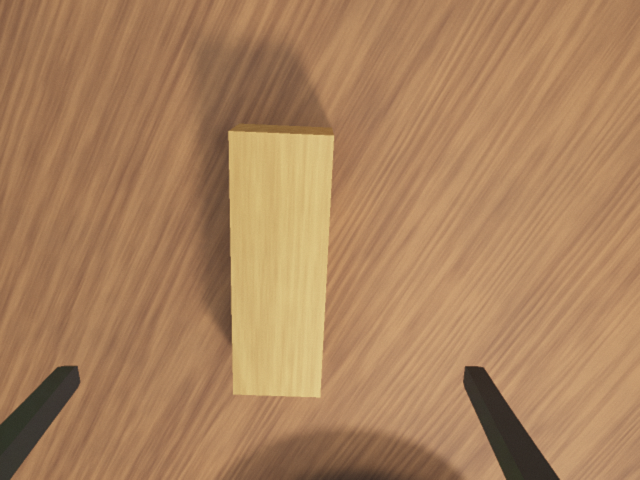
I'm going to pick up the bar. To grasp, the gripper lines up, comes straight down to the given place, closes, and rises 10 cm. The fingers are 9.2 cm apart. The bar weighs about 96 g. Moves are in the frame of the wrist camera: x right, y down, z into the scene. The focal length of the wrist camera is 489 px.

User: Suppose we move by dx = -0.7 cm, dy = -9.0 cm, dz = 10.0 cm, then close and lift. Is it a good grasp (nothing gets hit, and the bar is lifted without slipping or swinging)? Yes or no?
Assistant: No

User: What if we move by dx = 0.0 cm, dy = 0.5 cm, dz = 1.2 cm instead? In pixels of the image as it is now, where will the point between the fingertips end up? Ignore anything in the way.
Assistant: (276, 382)

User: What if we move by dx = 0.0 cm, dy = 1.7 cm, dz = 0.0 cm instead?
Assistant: (272, 445)

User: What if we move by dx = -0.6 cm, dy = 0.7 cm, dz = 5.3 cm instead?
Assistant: (270, 351)

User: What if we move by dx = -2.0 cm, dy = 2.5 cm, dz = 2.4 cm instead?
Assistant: (212, 439)

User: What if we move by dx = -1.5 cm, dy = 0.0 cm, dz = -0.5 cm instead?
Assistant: (204, 380)

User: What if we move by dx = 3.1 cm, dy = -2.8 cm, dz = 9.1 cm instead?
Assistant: (365, 250)

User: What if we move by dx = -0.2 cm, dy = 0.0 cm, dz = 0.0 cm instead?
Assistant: (263, 374)

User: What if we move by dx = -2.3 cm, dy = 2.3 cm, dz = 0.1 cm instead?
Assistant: (179, 465)
